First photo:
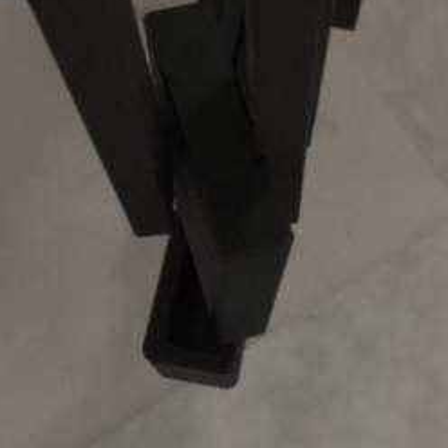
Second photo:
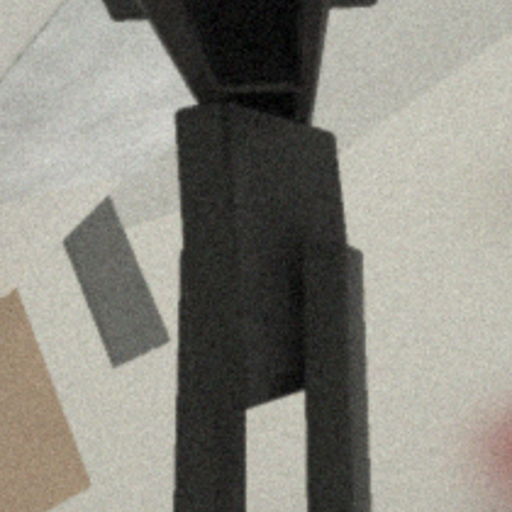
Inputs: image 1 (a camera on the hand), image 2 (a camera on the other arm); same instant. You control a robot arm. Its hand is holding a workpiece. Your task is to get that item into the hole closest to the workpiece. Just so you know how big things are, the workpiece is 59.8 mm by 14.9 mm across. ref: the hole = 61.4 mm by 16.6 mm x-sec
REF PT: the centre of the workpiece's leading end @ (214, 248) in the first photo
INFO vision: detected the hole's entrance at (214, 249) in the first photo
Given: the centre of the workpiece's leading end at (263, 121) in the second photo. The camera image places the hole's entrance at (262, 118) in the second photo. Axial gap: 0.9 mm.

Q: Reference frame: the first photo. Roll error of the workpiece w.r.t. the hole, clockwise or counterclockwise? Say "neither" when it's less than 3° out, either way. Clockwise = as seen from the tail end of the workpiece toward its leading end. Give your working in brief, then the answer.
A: Across its leading end, its midline runs from (194, 254) to (235, 243)
Matched to the hole, that would run from (193, 244) to (235, 252)
So it's rolled about 28° counterclockwise
Answer: counterclockwise
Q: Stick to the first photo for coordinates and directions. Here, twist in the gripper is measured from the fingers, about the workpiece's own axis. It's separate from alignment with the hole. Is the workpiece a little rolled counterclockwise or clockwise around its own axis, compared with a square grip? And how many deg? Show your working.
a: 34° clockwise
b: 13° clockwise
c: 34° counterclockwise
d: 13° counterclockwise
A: Across its leading end, its midline runs from (194, 254) to (235, 243)
Square in the fingers, that would run from (193, 250) to (235, 247)
So it's rolled about 13° counterclockwise
Answer: d
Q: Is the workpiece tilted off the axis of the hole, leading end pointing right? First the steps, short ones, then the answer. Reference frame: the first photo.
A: Leading end at (214, 248)
50 mm back along its center line: (214, 159)
If it were straight, that would be at (203, 165)
The difference has a component of 11.3 px right
At about 4.51 px/mm, that's 11.3 / 4.51 = 2.5 mm
Its tail end leans asin(2.5 / 50) = 3° that way, so its leading end points left
Answer: no
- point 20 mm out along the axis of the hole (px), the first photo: (211, 222)
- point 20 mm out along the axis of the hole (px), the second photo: (267, 196)
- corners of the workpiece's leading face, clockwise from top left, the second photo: (176, 109), (223, 98), (333, 132), (293, 139)
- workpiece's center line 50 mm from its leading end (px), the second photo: (281, 323)
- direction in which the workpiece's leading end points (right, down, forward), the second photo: [-0.09, -0.97, 0.24]
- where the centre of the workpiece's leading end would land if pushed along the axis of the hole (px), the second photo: (262, 118)
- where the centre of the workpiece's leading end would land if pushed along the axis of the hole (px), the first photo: (214, 249)
